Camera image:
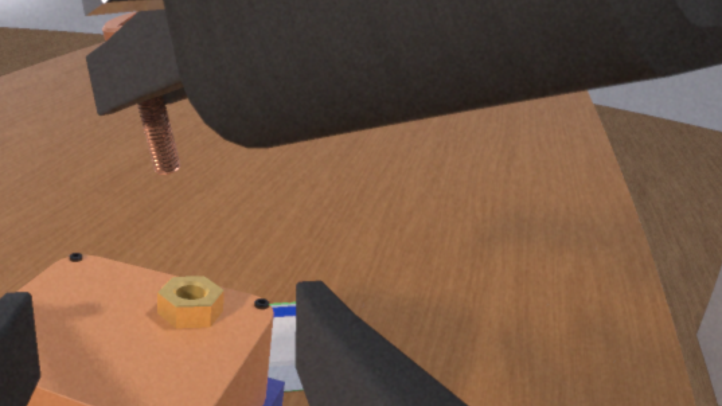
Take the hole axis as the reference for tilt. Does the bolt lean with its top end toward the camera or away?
toward
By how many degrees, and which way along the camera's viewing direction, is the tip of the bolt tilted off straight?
6° away from the camera
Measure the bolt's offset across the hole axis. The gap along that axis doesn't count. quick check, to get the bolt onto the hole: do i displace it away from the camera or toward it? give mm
toward the camera, 6.9 mm
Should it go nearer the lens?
Yes
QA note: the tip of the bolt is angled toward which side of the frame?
Right
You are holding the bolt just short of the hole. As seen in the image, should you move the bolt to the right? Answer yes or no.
Yes
